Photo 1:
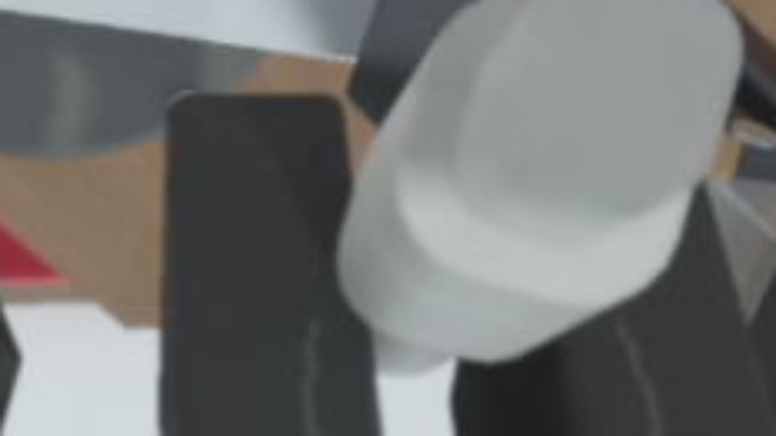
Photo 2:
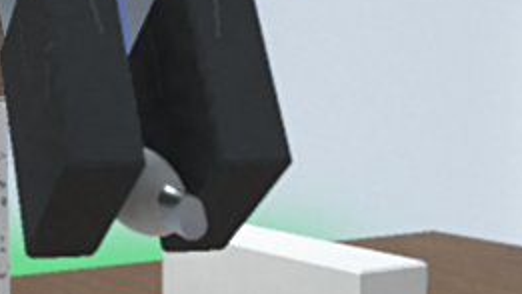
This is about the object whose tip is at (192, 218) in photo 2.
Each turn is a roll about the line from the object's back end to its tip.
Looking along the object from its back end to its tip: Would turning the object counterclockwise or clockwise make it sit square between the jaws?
Counterclockwise

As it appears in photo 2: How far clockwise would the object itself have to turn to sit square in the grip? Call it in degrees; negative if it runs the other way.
16.8
